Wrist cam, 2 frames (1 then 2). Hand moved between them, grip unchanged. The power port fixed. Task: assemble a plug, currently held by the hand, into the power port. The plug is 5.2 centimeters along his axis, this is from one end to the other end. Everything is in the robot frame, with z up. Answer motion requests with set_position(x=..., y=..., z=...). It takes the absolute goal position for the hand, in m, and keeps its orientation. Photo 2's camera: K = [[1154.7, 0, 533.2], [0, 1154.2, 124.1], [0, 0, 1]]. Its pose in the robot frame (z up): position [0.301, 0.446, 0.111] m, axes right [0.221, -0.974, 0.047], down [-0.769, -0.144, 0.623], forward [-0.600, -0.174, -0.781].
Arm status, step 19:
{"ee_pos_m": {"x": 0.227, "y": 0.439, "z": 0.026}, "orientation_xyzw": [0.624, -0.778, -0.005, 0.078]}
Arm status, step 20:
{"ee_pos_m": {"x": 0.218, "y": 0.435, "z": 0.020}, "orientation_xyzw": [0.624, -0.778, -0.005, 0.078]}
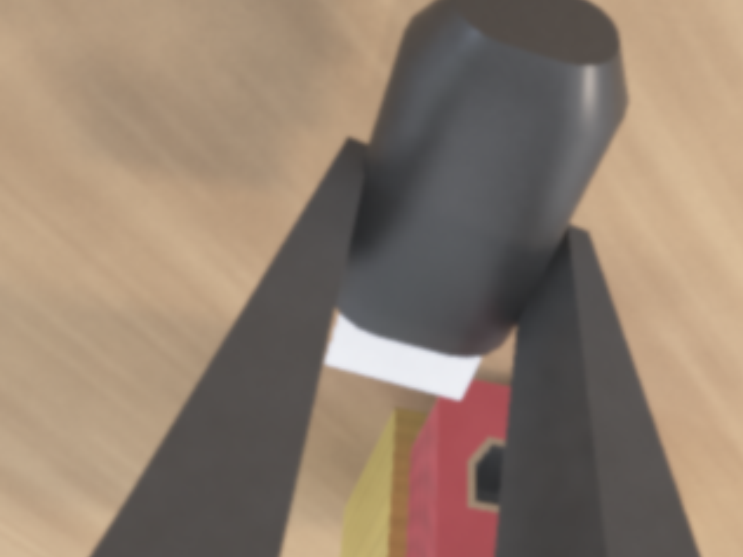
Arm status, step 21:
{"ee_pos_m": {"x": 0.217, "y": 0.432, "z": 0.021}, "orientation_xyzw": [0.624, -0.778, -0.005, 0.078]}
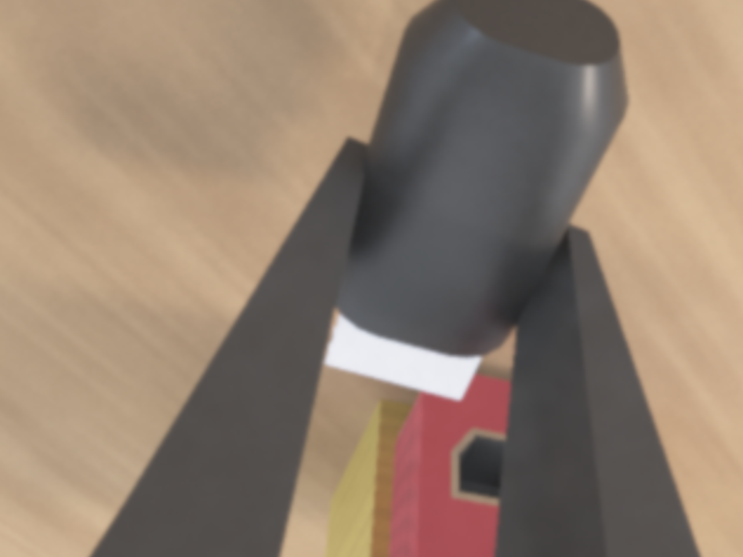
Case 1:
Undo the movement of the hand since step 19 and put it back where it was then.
set_position(x=0.227, y=0.439, z=0.026)
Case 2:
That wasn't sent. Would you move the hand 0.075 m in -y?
set_position(x=0.217, y=0.357, z=0.021)
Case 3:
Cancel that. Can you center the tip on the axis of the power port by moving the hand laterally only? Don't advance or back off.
set_position(x=0.213, y=0.409, z=0.017)
